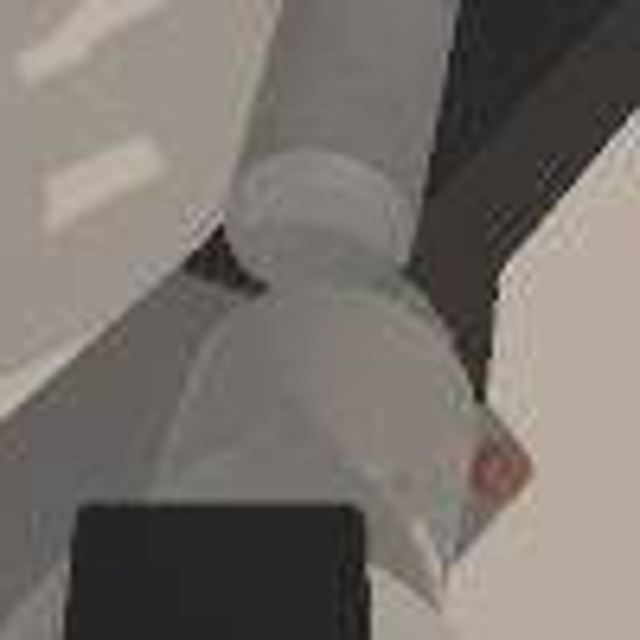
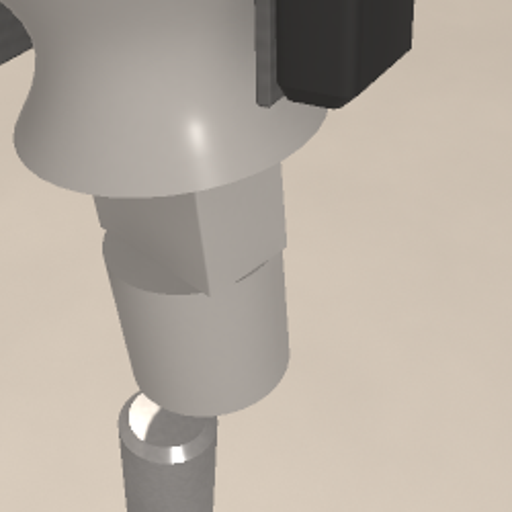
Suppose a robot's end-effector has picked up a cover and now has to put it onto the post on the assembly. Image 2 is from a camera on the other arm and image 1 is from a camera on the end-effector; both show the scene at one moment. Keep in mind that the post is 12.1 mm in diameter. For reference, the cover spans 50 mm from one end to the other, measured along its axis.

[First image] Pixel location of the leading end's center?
(333, 406)
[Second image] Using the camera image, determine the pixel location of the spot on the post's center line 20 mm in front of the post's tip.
(164, 299)
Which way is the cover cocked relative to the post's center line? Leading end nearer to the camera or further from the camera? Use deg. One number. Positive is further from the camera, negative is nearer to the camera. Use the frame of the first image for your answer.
+8
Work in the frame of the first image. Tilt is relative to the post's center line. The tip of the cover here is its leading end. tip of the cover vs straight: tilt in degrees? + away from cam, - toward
+8°
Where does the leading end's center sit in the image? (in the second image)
(210, 358)
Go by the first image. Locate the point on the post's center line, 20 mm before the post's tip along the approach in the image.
(265, 456)
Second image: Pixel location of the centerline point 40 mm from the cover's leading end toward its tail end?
(155, 28)
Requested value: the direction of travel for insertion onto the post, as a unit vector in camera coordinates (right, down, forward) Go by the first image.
[0.15, -0.49, 0.86]
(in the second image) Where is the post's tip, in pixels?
(167, 415)
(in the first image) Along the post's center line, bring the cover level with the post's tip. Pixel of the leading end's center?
(356, 297)
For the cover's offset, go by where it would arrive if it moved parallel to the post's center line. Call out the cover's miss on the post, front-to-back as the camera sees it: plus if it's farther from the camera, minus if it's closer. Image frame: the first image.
+3.7 mm
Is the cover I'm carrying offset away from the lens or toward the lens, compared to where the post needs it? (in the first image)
It's offset away from the lens.
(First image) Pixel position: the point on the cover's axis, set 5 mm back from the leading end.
(320, 452)
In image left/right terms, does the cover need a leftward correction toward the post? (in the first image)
Yes
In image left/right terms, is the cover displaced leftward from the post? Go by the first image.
No
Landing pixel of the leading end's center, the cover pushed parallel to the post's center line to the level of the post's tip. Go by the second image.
(208, 414)
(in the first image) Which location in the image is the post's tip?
(315, 241)
